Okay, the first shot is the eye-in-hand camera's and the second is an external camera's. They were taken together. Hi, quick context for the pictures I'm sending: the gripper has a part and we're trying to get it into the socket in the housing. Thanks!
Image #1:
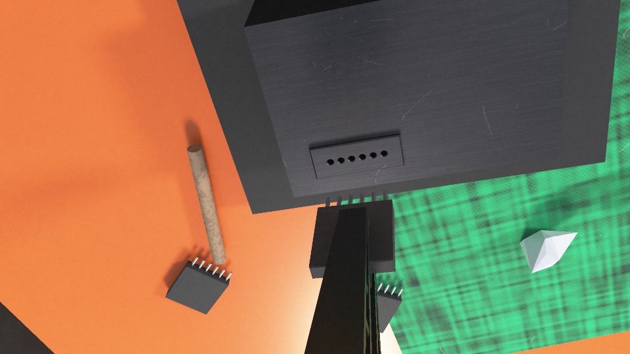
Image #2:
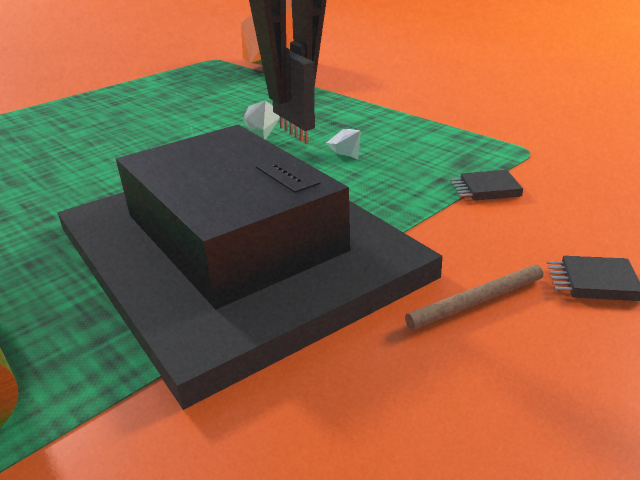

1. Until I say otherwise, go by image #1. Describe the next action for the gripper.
Tilt the part's tail end 4 deg right, pivoting on its tip. Shift the part 1 mm right and 4 mm to the near side. Then slide it straight in.
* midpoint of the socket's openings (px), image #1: (357, 158)
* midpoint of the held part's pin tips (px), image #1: (356, 195)
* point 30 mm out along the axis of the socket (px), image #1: (359, 216)
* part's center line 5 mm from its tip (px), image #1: (355, 206)
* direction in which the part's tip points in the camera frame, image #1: [0.09, -0.59, 0.80]
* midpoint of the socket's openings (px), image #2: (287, 172)
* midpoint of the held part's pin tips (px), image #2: (293, 135)
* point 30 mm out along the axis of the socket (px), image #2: (280, 99)
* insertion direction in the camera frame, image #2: [0.04, 0.85, 0.52]
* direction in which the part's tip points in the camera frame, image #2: [0.00, 0.83, 0.56]
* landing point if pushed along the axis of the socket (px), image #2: (296, 171)
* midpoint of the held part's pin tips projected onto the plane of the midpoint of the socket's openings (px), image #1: (355, 168)

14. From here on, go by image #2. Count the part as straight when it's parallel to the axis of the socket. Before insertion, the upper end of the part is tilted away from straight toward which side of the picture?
Right

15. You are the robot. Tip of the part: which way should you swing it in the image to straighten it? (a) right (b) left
a
